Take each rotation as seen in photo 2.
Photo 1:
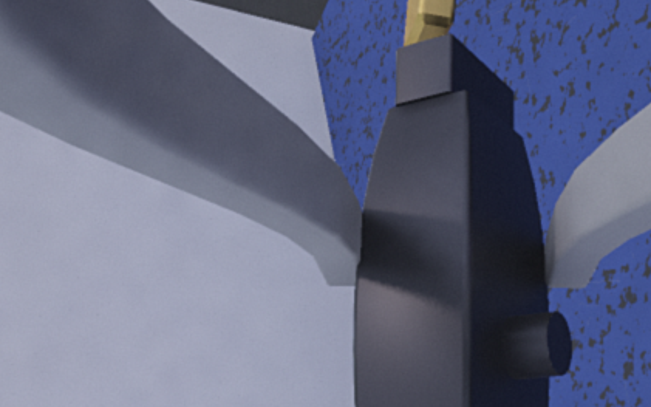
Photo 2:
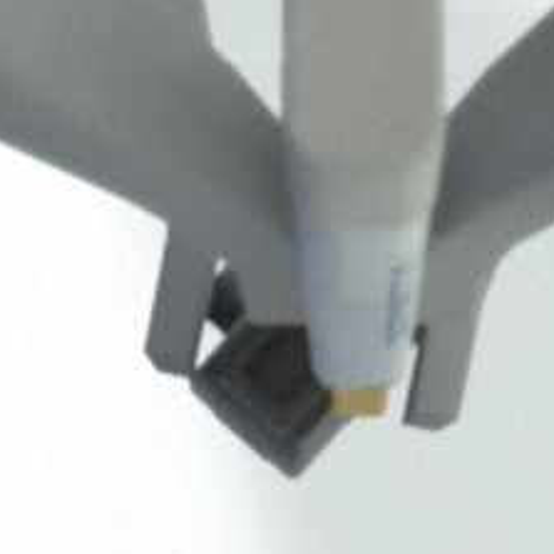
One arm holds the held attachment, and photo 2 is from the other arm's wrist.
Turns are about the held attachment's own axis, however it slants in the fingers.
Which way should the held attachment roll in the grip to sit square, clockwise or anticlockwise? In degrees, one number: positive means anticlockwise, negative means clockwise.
29.4
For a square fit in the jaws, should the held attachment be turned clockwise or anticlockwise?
anticlockwise
